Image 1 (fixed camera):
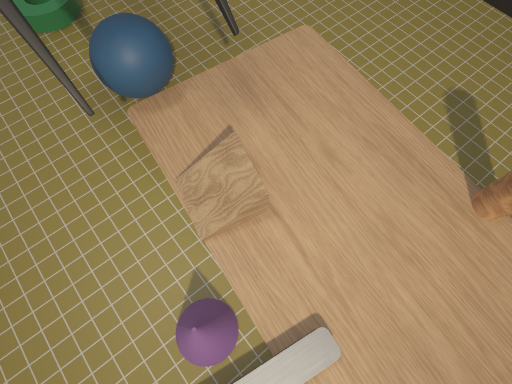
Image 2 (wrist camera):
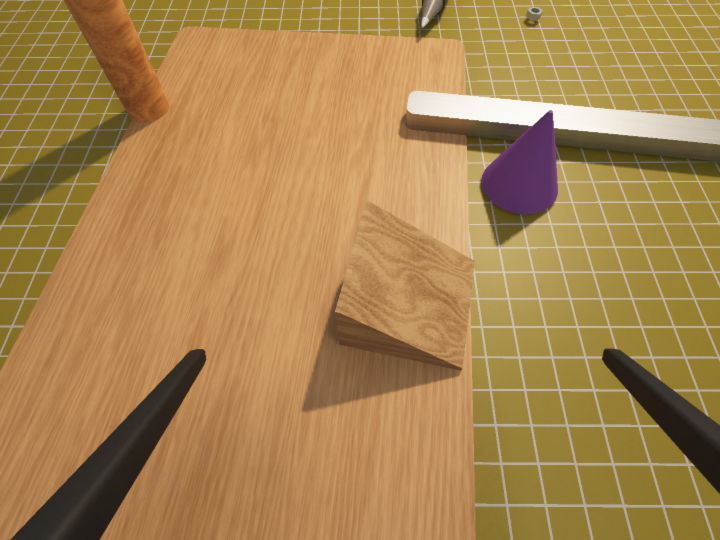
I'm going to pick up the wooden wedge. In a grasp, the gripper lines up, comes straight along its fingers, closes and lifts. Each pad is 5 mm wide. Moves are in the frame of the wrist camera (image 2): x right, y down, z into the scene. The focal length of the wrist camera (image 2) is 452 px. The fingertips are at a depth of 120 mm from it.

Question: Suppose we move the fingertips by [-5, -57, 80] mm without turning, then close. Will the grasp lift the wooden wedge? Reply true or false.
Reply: false

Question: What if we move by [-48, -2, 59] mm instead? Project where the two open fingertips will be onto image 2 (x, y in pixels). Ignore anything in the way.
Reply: [136, 322] and [401, 322]

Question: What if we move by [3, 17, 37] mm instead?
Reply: [251, 385] and [554, 385]

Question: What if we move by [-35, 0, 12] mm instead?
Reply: [98, 347] and [458, 347]

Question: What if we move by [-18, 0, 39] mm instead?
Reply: [192, 334] and [491, 333]

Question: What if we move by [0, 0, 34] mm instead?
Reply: [239, 336] and [548, 335]

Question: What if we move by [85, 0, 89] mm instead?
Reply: [455, 319] and [683, 318]

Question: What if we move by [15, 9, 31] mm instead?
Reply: [281, 365] and [596, 364]
